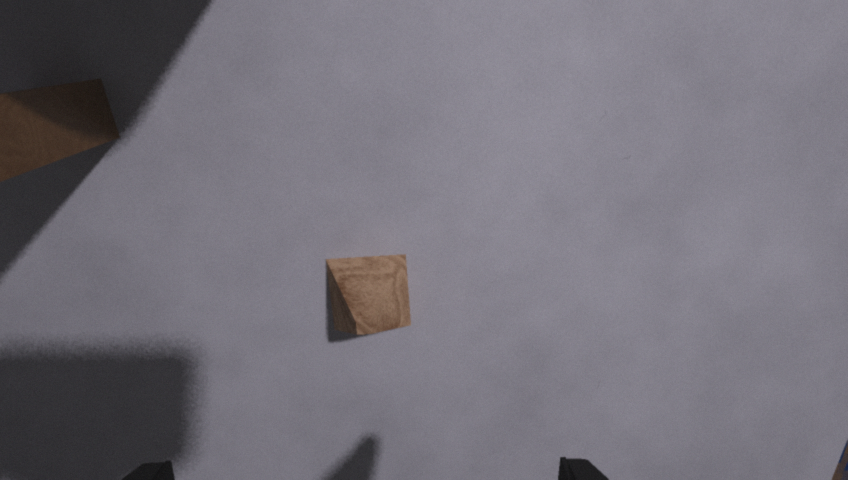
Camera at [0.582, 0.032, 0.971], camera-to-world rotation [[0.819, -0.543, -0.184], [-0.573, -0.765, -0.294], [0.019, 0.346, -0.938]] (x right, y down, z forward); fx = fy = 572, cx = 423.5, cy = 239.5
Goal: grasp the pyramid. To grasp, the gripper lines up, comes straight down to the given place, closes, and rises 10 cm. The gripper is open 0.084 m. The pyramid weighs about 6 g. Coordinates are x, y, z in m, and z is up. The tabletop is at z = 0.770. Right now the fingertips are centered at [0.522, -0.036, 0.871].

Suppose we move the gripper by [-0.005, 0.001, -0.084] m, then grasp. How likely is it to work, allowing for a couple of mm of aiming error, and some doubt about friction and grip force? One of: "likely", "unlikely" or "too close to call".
likely
